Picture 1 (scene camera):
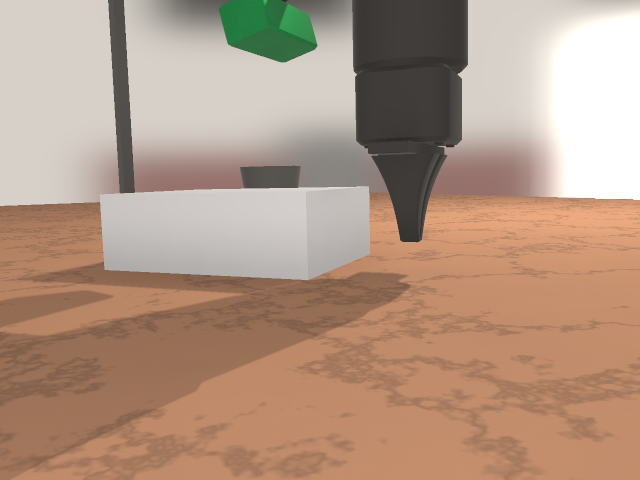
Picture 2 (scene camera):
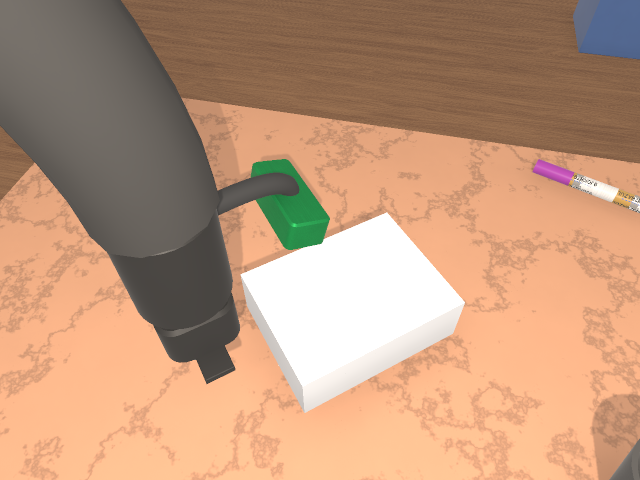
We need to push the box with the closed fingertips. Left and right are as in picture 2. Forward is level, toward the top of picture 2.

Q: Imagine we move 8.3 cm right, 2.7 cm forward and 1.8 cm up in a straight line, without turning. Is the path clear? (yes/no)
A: no
